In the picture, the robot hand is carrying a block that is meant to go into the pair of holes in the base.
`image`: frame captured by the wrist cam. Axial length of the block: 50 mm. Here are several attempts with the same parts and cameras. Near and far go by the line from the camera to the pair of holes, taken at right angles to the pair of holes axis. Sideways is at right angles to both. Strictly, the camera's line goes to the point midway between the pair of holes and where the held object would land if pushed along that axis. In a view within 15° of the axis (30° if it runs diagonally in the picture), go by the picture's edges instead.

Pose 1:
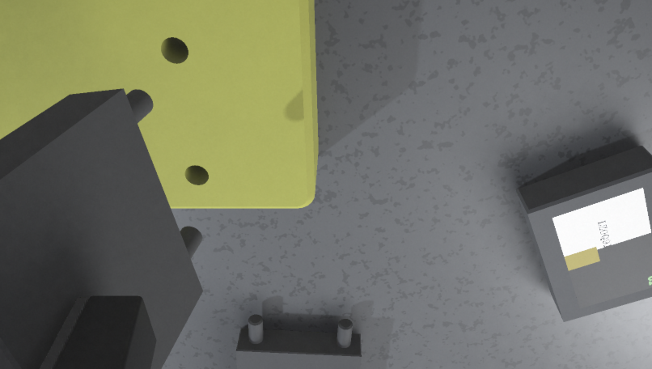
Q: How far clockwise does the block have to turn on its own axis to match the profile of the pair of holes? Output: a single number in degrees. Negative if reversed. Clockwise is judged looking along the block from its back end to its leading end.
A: 10
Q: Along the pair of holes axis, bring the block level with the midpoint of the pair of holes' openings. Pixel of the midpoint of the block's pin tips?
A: (190, 131)
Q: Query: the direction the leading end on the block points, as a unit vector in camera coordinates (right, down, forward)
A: [0.15, -0.51, 0.85]

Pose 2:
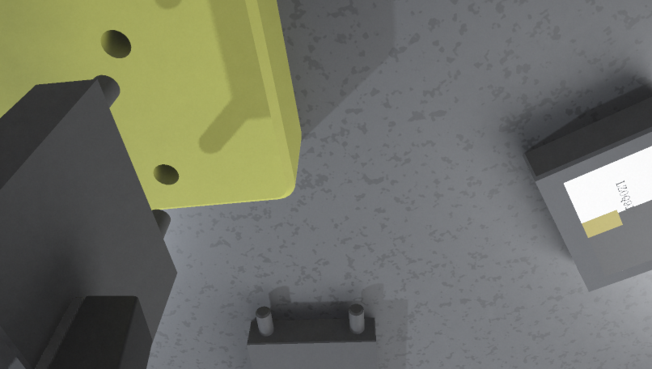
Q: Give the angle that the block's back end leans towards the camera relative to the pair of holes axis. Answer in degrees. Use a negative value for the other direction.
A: 0
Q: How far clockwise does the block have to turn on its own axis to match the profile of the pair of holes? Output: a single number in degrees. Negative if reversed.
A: -1
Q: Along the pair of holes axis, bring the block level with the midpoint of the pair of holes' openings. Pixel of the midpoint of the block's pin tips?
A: (150, 131)
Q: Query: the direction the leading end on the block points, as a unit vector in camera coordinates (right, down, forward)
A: [0.01, -0.59, 0.81]

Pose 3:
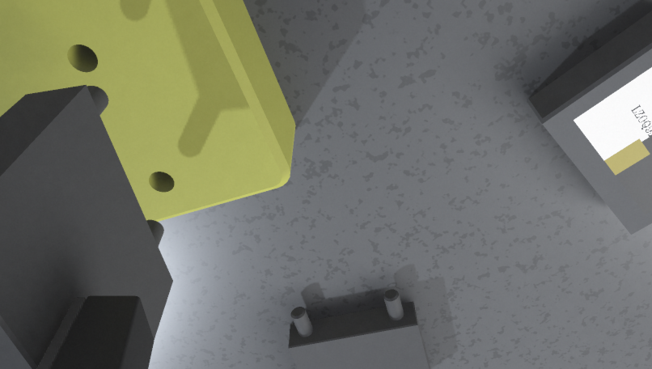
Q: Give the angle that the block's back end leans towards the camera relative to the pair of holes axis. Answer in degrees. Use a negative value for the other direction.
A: 2
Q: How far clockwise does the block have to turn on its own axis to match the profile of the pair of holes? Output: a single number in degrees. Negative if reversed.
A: -10
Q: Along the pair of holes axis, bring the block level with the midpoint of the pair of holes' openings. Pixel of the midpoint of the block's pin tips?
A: (140, 143)
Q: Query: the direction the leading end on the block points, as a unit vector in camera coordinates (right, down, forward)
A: [-0.04, -0.54, 0.84]

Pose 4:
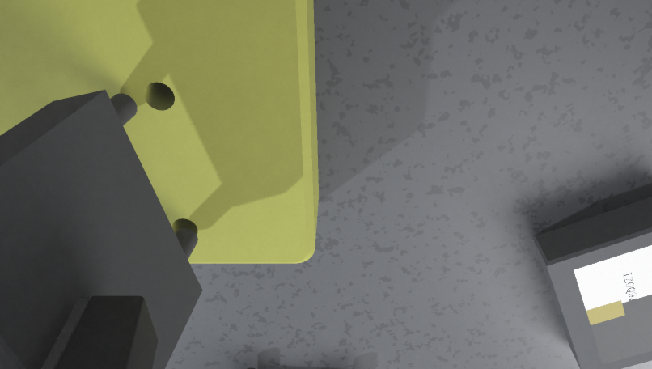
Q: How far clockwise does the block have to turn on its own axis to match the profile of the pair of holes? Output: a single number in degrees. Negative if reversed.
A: 14
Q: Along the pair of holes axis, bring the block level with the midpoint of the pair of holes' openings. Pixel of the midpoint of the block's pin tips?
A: (161, 171)
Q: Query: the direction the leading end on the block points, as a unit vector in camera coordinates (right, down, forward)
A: [0.10, -0.50, 0.86]

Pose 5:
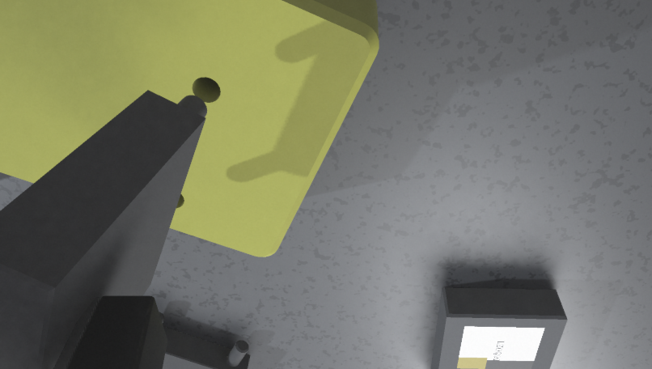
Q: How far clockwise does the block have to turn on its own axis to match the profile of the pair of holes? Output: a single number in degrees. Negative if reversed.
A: 0
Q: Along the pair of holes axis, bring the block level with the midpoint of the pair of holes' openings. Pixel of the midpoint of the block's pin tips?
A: (190, 140)
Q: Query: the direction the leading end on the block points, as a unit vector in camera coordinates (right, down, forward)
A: [0.18, -0.53, 0.83]

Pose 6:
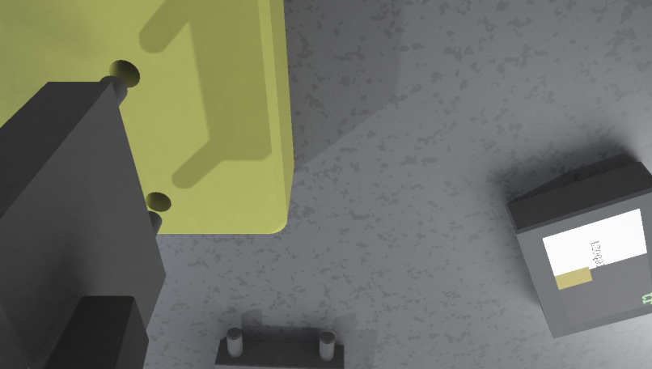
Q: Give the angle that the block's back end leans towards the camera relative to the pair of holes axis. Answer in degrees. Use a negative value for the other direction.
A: 0
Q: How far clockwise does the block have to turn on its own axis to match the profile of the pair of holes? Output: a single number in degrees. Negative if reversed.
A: 0
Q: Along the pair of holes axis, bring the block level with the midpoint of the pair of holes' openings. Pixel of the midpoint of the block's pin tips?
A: (142, 143)
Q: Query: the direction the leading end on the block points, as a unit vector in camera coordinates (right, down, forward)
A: [0.00, -0.58, 0.81]

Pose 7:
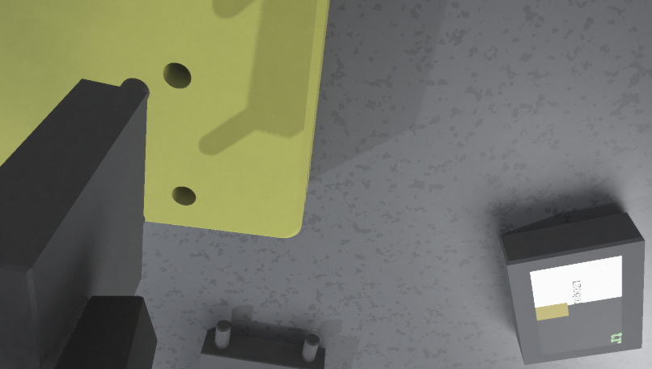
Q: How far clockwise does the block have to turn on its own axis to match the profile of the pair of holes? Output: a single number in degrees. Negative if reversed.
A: -6
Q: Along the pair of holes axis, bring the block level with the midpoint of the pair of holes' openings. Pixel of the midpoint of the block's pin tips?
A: (154, 128)
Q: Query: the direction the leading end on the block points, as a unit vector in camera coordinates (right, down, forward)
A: [0.00, -0.58, 0.81]
